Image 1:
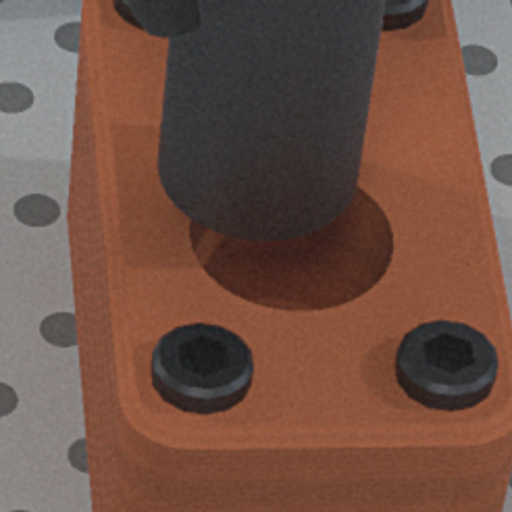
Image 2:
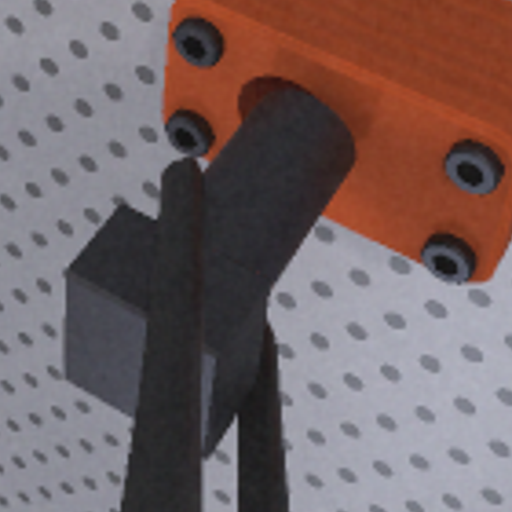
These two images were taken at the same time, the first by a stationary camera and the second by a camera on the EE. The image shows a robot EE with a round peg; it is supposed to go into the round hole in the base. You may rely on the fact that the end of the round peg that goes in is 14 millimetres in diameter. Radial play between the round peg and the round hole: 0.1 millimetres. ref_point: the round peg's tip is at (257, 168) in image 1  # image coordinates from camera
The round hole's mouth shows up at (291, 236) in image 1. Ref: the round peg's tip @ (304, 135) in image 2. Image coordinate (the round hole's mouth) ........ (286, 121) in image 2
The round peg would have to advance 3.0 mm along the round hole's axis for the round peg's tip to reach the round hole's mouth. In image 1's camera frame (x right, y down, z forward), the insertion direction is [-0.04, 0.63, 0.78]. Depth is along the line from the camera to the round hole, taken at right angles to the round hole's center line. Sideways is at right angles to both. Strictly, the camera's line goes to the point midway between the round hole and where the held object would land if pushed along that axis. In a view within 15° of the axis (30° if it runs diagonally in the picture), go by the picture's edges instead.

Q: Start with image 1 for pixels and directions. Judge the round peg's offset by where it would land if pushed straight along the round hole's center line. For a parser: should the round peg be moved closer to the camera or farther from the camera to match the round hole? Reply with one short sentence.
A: It should be moved closer to the camera.

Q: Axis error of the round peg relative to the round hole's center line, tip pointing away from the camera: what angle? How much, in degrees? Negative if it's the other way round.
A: 0
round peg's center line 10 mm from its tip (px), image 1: (271, 61)
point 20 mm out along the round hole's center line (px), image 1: (321, 20)
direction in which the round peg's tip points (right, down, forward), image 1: [-0.04, 0.63, 0.78]
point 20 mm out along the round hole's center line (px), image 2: (208, 227)
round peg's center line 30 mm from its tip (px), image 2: (179, 309)
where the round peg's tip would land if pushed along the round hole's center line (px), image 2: (315, 121)
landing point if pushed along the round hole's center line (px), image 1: (253, 199)
